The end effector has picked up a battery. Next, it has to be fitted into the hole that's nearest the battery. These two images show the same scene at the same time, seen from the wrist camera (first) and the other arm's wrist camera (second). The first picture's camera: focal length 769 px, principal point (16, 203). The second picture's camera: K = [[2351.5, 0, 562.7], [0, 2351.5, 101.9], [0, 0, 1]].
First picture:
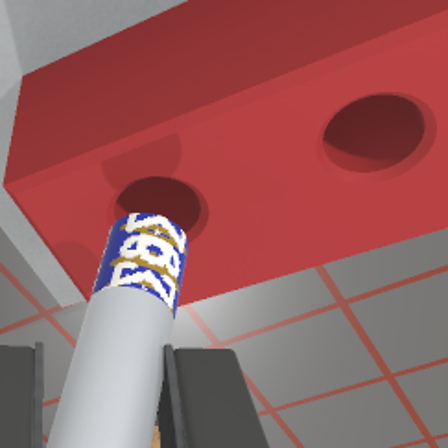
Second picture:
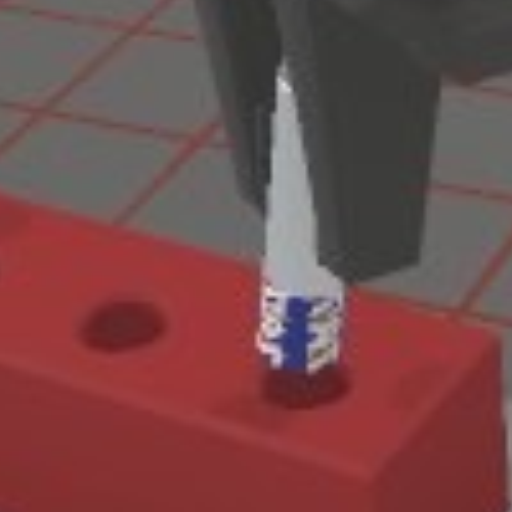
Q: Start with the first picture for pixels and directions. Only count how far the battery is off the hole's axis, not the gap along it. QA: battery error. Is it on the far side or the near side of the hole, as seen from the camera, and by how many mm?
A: Near side, 1 mm

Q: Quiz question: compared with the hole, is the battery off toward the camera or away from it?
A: Toward it

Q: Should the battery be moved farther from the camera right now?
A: Yes

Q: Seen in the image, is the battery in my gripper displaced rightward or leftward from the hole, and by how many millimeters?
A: Leftward, 1 mm

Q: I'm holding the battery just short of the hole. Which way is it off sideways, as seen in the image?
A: Left.

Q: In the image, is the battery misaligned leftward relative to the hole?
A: Yes

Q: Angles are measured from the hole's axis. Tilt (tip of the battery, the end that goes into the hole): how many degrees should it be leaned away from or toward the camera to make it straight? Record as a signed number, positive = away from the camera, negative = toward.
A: 3°

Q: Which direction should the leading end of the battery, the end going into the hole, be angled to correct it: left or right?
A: left

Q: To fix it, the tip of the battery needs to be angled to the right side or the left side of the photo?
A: It needs to be angled to the left side.

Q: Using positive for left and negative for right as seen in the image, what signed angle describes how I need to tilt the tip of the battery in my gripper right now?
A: 12°
